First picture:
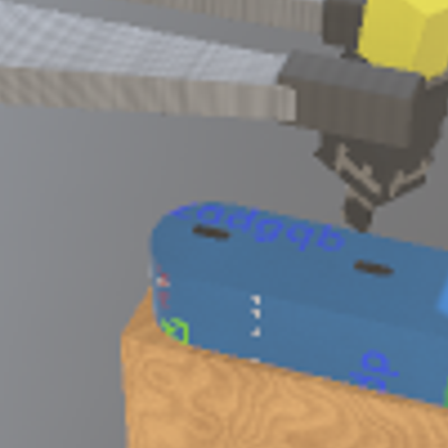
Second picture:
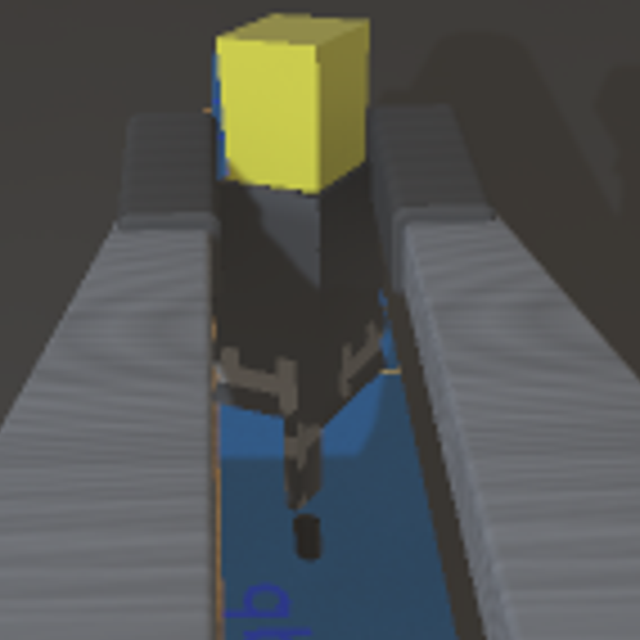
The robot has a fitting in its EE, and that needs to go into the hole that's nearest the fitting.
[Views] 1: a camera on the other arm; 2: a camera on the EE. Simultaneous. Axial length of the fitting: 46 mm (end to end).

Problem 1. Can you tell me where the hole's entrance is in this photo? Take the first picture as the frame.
(373, 268)
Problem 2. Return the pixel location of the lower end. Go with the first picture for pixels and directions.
(354, 223)
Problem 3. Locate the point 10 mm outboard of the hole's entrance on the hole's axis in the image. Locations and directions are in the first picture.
(376, 221)
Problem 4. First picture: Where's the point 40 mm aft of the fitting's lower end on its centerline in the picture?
(413, 20)
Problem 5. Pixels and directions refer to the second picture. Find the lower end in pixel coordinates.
(304, 496)
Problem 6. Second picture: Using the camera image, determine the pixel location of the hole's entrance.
(307, 536)
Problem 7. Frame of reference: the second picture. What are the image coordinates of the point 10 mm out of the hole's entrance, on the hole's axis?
(307, 454)
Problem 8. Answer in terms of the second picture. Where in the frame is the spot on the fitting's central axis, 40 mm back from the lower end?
(295, 93)
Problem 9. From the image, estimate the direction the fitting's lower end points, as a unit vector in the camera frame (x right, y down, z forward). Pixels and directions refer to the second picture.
[0.04, 0.98, 0.18]
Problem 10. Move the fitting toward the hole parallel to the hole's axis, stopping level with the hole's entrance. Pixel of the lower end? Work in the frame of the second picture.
(304, 563)
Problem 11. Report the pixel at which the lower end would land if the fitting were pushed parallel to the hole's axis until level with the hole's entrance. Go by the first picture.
(351, 261)
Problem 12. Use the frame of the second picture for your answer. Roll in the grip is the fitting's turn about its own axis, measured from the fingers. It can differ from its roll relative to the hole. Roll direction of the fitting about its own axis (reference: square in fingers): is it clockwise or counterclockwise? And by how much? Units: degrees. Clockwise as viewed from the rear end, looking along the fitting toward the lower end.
clockwise, 29°
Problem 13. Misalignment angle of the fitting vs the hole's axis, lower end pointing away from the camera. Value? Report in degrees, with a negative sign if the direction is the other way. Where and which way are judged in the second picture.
-10
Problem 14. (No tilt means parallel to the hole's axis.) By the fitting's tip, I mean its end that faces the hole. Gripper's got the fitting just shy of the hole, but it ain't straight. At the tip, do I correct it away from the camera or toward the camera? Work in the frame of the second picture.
Away
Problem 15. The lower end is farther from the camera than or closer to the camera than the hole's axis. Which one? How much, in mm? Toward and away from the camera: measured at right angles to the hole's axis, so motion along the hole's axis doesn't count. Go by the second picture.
closer, 4 mm
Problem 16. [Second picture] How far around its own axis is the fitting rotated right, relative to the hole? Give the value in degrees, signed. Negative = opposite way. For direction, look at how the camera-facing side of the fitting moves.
-29
